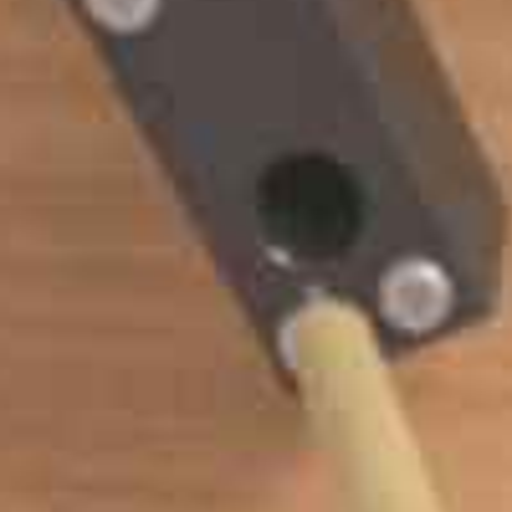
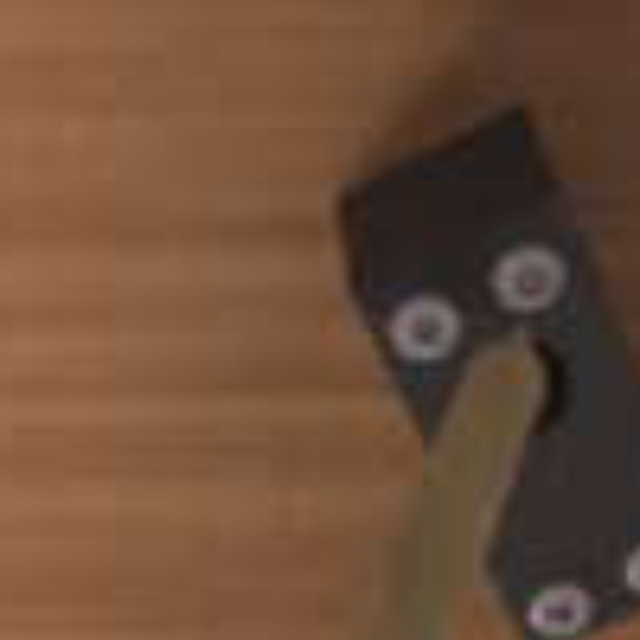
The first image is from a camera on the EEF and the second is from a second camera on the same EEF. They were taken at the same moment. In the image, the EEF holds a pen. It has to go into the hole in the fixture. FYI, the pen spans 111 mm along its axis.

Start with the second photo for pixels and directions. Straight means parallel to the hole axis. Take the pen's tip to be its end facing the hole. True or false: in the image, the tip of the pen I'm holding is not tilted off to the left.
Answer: True
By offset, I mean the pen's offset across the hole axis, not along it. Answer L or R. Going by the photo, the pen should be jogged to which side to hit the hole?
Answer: L
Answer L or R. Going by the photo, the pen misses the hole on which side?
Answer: R
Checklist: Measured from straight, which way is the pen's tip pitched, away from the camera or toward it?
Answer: The tip is pitched 5° away from the camera.
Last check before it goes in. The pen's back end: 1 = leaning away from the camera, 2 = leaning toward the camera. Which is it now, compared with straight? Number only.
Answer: 2
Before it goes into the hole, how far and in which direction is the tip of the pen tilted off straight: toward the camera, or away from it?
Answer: 5° away from the camera
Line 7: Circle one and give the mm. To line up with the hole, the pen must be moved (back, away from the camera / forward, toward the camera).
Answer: Back, away from the camera, 6.6 mm
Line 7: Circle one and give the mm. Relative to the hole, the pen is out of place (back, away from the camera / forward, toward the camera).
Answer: Forward, toward the camera, 6.6 mm
